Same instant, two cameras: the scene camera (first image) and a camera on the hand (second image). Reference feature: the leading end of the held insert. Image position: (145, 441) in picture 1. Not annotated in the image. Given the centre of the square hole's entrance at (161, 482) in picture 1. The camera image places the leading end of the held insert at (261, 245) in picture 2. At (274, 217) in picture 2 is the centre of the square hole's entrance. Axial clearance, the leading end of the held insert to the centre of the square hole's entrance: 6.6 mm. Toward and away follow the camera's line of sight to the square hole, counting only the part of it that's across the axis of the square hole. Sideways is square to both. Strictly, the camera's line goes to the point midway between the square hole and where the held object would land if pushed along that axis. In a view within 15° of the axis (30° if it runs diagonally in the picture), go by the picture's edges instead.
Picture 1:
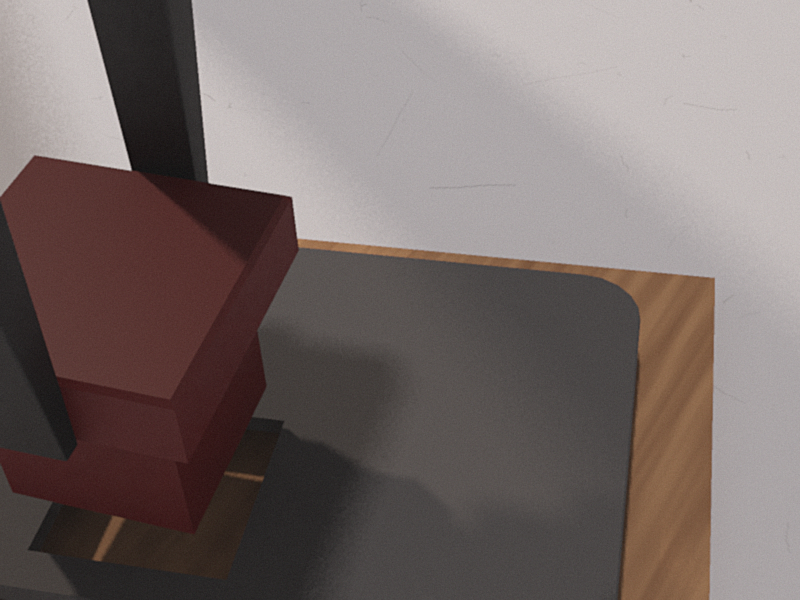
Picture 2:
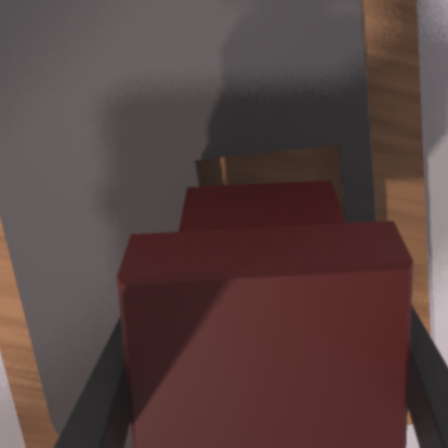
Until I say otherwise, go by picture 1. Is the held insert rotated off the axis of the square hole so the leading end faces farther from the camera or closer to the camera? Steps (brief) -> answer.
If it were straight, the held insert would be seen about 43° from end-on
It's seen about 41° from end-on
Its rear end leans 43 - 41 = 2° closer to the camera, so its leading end points farther from the camera
=> farther
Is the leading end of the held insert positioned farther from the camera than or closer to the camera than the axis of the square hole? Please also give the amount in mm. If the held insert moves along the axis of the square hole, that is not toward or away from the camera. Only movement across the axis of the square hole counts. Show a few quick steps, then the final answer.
Picture 1: leading end at (145, 441), square hole at (161, 482)
Picture 2: leading end at (261, 245), square hole at (274, 217)
Let g be the gap along the axis, d the offset away from picture 1's camera, and s the offset to the right in picture 1
s ≈ -0.8 mm
In picture 1 it looks 8.4 mm out along the axis: 0.66 g + 0.75 d = 8.4
In picture 2 it looks -4.0 mm across the axis (right is positive): -0.82 d - 0.57 s = -4.0
Solving: g = 6.6 mm, d = 5.4 mm
=> farther, 5.4 mm
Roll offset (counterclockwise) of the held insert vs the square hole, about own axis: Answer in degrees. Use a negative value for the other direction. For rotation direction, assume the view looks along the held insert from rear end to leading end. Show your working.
Across its leading end, its midline runs from (66, 424) to (227, 459)
Matched to the square hole, that would run from (63, 429) to (230, 453)
So it's rolled about 5° clockwise
=> -5
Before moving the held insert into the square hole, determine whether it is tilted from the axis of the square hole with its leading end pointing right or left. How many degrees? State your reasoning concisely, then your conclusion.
Leading end at (145, 441)
30 mm back along its center line: (114, 332)
If it were straight, that would be at (113, 328)
The difference has a component of 0.4 px right
At about 5.85 px/mm, that's 0.4 / 5.85 = 0.1 mm
Its rear end leans asin(0.1 / 30) = 0° that way
=> 0°
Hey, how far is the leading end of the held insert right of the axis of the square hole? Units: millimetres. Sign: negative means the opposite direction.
-0.8
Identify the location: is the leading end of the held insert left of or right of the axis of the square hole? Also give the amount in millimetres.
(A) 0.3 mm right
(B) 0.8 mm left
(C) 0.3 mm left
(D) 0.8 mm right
B
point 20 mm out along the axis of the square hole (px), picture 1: (141, 412)
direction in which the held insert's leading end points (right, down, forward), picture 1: [0.03, 0.72, 0.69]
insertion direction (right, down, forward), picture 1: [0.05, 0.74, 0.67]
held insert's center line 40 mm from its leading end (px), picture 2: (268, 368)
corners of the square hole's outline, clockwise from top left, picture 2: (194, 160), (340, 144), (350, 270), (213, 285)
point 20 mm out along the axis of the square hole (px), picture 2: (277, 264)
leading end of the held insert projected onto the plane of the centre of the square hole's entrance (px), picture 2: (261, 230)
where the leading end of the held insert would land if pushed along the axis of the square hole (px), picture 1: (151, 463)
